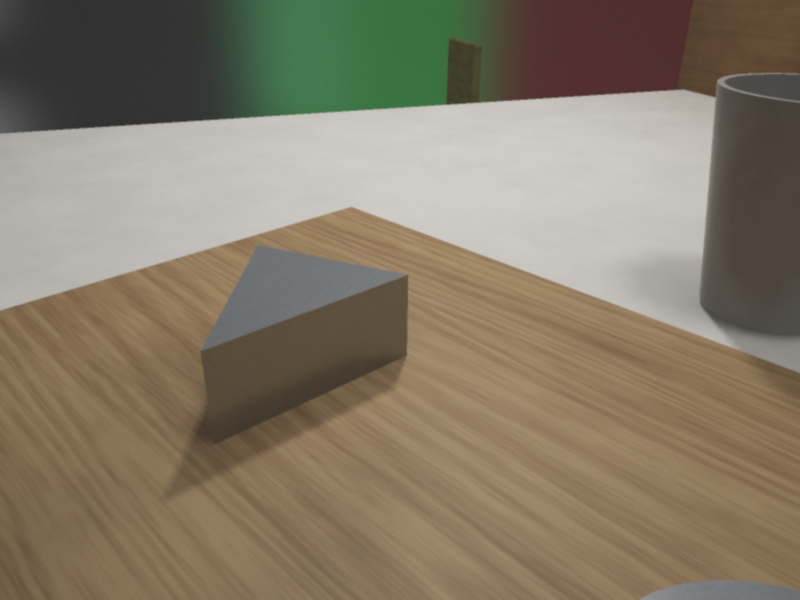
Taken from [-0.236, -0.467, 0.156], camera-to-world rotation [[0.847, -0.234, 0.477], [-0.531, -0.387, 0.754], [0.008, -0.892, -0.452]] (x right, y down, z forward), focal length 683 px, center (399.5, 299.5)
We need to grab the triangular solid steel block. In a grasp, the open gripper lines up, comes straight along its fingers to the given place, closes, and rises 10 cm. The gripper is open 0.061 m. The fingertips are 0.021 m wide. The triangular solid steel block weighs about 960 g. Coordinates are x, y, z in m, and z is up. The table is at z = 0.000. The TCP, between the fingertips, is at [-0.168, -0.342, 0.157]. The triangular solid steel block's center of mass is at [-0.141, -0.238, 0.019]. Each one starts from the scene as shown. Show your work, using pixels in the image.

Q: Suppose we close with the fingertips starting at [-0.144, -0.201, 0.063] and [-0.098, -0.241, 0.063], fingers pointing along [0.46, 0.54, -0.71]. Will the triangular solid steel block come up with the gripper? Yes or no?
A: Open fingertips: [247, 202] and [391, 210]
Their height above the table: 0.063 m
Way in: clear.
Between the pads: nothing. They close 0.023 m to the side of it.
Answer: No

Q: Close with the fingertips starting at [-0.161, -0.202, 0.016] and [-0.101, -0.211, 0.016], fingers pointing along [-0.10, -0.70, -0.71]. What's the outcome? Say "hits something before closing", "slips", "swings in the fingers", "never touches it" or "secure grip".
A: Open fingertips: [220, 311] and [351, 287]
Their height above the table: 0.016 m
Way in: clear.
The fingers overlap it by 0.026 m from their tips.
They meet a corner or a slope.
That's too steep for friction to hold.
Answer: slips
